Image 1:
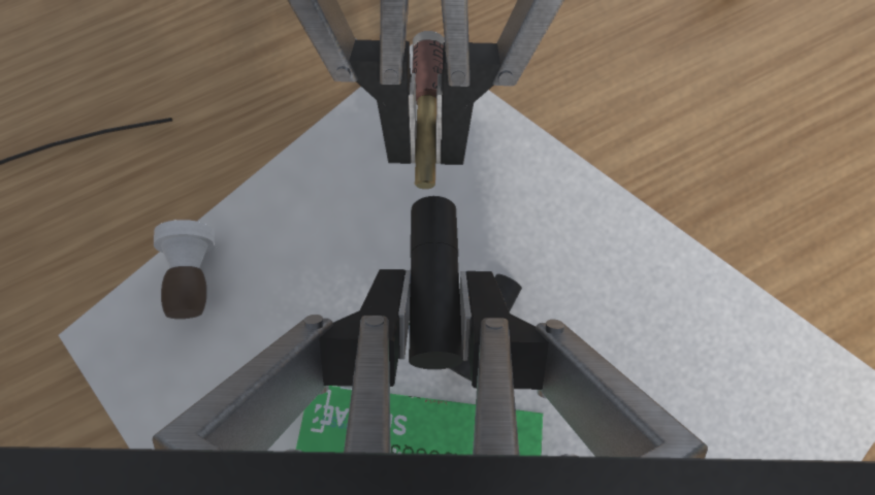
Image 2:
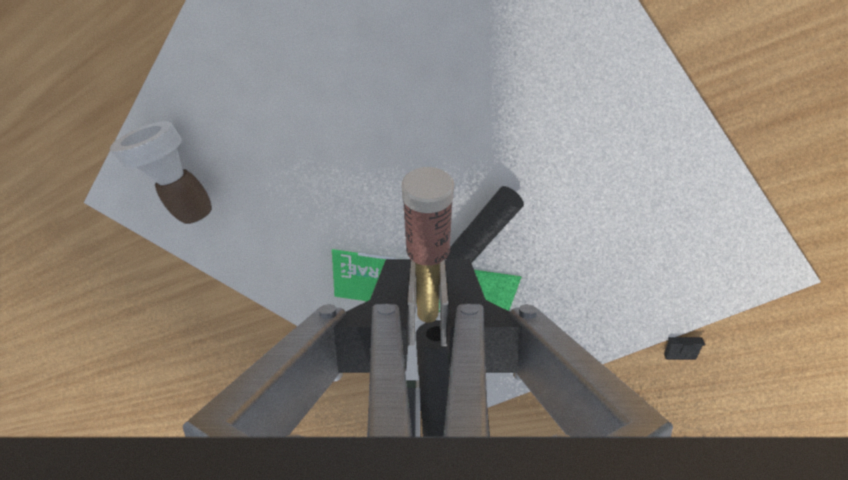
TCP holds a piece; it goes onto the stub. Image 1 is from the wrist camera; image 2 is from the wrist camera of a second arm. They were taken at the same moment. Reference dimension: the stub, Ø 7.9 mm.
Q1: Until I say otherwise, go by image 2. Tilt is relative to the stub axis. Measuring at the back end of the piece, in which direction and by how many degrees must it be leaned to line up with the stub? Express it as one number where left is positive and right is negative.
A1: +2.4°
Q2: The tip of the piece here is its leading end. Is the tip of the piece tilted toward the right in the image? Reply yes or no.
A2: no
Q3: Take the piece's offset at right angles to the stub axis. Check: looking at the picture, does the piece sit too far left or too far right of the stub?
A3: Too far right
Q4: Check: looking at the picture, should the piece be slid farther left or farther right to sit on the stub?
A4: Farther left
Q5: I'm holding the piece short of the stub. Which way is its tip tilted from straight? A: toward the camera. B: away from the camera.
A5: B
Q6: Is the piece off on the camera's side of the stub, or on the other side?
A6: the camera's side
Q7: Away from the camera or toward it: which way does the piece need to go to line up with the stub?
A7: away
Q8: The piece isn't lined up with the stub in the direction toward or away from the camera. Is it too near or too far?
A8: Too near
